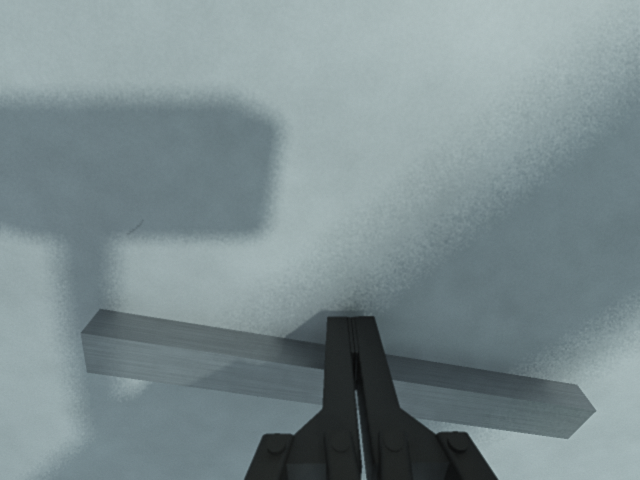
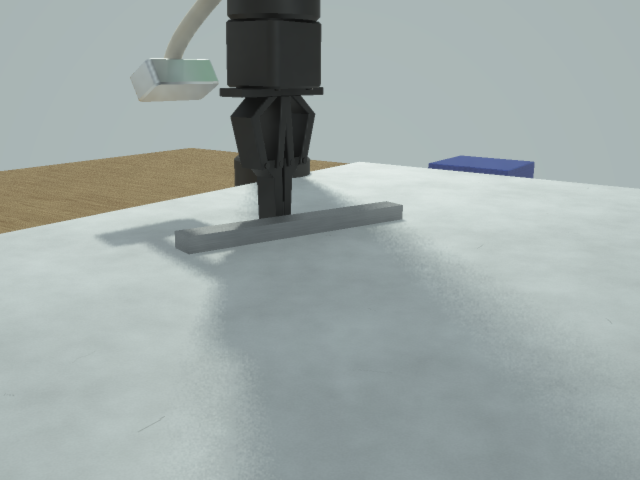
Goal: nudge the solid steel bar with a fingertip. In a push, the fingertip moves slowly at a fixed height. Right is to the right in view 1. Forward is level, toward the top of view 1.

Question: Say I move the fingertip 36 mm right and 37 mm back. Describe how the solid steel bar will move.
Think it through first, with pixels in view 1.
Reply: The push goes from (350, 335) to (431, 399).
In view 1, it goes mostly right.
The center of mass is at (352, 379).
The push's line passes above the center of mass.
Pushing right, above the center of mass, turns it clockwise.
Answer: It slides, and turns clockwise by about 10° (seen from above).

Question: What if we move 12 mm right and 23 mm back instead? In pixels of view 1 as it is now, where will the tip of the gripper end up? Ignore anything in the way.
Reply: (377, 378)

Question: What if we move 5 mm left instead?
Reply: (337, 335)
